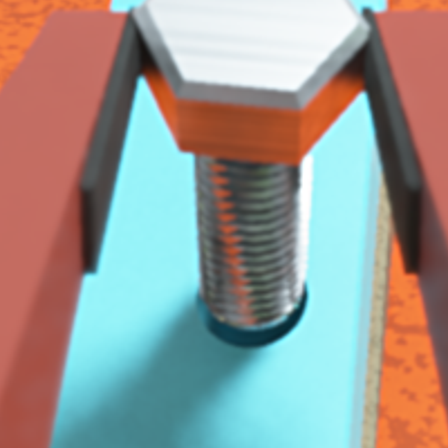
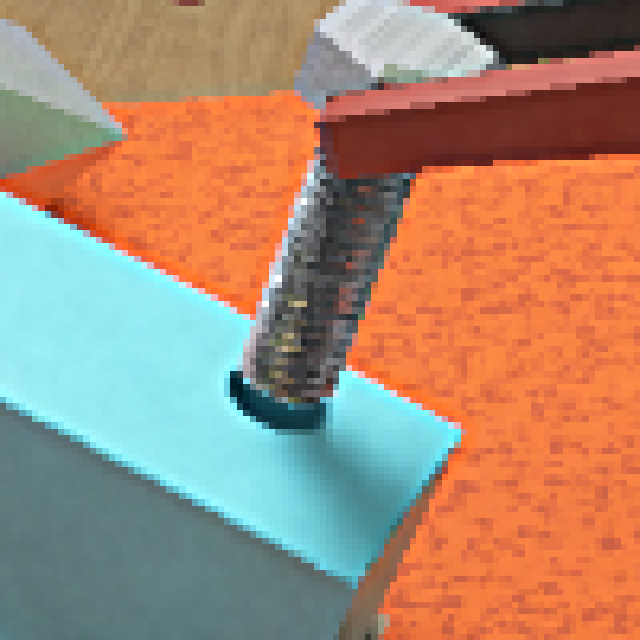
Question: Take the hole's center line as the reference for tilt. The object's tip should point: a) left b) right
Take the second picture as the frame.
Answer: a
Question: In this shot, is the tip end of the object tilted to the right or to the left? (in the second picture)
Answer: It's tilted to the right.
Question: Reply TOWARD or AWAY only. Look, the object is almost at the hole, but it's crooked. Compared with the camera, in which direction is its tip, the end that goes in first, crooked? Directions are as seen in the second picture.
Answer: TOWARD
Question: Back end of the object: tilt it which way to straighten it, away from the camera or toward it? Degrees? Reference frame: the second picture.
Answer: Toward the camera, 4°
